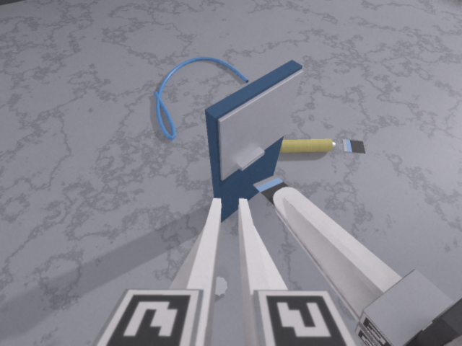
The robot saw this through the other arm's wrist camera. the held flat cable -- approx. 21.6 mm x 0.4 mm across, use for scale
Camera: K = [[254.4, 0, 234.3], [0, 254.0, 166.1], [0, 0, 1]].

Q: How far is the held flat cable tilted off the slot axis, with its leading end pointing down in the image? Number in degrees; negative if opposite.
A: 0
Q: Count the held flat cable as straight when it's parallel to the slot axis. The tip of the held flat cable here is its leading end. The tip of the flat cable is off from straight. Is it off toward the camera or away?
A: away
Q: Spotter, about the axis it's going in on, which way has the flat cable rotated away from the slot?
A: Clockwise
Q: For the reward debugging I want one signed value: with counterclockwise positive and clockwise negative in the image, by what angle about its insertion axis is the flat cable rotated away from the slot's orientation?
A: -9°
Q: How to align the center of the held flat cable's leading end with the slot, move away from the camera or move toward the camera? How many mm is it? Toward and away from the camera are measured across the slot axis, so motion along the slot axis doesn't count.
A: away, 3.2 mm
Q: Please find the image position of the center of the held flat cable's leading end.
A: (264, 179)
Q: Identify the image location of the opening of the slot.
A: (253, 161)
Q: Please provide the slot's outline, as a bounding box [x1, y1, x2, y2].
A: [243, 153, 263, 168]
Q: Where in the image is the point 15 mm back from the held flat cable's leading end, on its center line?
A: (276, 190)
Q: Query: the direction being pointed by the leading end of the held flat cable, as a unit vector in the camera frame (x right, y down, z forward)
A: [-0.52, -0.50, 0.69]
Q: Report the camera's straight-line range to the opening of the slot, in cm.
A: 20.9 cm
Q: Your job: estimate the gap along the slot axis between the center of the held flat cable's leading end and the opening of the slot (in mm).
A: 18.5 mm
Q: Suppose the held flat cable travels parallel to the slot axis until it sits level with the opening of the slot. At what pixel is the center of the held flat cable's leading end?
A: (247, 165)
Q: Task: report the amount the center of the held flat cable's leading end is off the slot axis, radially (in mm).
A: 6.3 mm
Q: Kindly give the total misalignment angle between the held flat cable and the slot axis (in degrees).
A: 20°
